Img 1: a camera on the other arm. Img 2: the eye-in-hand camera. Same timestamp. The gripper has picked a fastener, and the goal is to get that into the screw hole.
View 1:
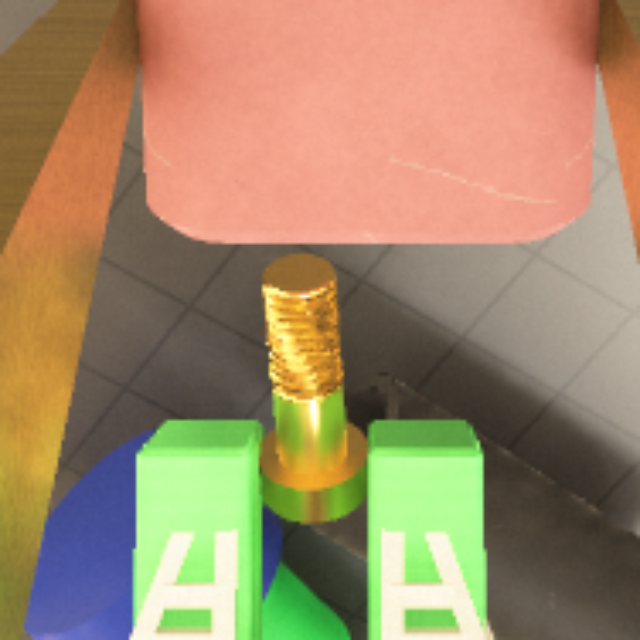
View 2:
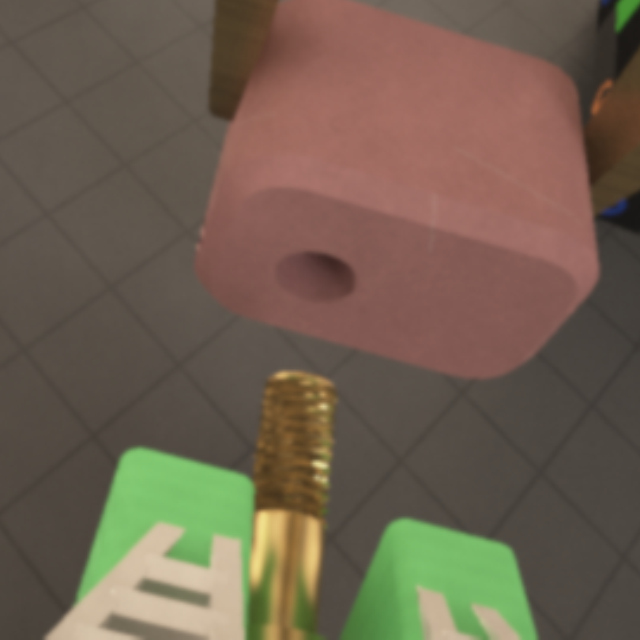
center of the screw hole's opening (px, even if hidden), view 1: x=289, y=178
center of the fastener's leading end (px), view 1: x=298, y=272
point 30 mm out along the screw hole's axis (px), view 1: x=295, y=507
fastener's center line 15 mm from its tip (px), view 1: x=310, y=423
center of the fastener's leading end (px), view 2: x=300, y=387
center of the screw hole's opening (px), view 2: x=315, y=277
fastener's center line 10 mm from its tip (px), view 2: x=286, y=519
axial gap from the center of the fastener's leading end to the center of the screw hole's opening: 9.2 mm
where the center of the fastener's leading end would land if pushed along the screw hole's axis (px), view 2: x=314, y=290
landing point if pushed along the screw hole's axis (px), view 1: x=296, y=167

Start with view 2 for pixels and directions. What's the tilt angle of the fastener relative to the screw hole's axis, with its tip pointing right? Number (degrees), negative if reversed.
-2

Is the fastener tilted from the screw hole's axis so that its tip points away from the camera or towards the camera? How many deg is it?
6 degrees towards

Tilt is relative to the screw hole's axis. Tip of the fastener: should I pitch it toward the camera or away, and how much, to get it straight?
Away, 6°

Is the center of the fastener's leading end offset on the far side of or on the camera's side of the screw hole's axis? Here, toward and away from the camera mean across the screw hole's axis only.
far side

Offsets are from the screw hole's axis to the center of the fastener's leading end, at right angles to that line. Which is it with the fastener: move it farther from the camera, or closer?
Move it closer to the camera, 1.9 mm.
